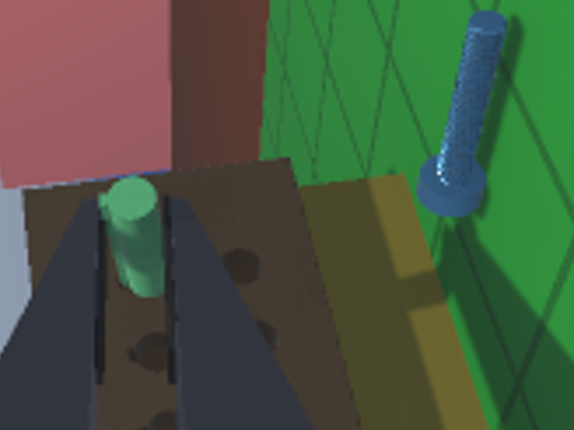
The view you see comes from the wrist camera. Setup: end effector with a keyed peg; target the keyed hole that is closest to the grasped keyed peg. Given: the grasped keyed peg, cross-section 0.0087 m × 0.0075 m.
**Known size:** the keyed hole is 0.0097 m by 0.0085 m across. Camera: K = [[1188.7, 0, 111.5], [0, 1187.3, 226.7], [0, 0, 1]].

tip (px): (150, 278)
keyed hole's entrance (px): (157, 351)
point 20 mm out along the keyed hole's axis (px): (155, 297)
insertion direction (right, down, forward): [0.04, 0.57, 0.82]
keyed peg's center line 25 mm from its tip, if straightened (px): (147, 193)
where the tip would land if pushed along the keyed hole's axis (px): (152, 345)
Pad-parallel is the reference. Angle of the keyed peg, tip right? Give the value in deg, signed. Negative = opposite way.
6.0
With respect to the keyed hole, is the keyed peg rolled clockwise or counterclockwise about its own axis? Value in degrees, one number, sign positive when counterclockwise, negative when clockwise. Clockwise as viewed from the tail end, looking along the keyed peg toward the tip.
-7.1
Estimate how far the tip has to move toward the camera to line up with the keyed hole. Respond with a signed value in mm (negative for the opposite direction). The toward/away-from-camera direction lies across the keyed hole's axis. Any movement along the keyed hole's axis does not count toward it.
1
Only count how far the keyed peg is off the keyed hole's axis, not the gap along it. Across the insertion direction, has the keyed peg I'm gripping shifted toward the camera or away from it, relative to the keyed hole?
It has shifted away from the camera.
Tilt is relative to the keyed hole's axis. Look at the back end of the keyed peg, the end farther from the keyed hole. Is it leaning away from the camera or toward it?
Toward it
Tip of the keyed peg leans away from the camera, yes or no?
Yes
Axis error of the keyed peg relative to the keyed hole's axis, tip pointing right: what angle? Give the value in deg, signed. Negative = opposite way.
4.7
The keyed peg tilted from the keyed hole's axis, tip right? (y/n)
yes
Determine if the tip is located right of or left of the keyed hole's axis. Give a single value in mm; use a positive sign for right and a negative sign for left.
-1
